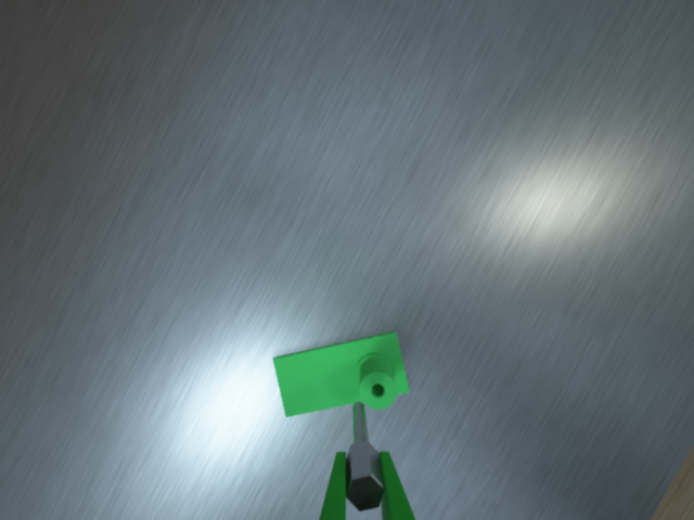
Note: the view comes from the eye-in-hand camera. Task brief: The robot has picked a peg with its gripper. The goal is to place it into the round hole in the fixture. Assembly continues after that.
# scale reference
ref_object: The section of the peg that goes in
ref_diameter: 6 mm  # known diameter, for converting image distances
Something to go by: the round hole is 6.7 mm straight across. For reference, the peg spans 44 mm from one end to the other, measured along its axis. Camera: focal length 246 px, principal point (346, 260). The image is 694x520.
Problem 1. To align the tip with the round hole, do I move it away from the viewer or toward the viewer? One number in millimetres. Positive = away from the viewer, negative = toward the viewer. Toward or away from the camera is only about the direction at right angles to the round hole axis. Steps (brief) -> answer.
Tip at (358, 408), round hole at (378, 390)
Gap along the axis ≈ 10.9 mm
Pushed straight in, it lands at (358, 395)
Its miss has a component of 3.6 px away from the viewer
Scale that way ≈ 1.89 px/mm
Offset = 3.6 / 1.89 = 1.9 mm
So: -1.9
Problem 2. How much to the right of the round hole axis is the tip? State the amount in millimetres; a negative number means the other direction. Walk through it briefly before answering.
Tip at (358, 408), round hole at (378, 390)
Gap along the axis ≈ 10.9 mm
Pushed straight in, it lands at (358, 395)
Its miss has a component of 19.9 px to the left
Scale that way ≈ 1.89 px/mm
Offset = 19.9 / 1.89 = 10.5 mm
So: -10.5
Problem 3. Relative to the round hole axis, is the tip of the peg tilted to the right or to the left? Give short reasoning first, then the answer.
Tip at (358, 408)
30 mm back along its center line: (362, 457)
If it were straight, that would be at (359, 457)
The difference has a component of 3.5 px to the right
At about 2.75 px/mm, that's 3.5 / 2.75 = 1.3 mm
Its back end leans asin(1.3 / 30) = 2° that way, so its tip points to the left
So: Left
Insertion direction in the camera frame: [0.04, 0.00, 1.00]
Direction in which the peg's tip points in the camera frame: [0.00, 0.00, 1.00]
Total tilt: 2°
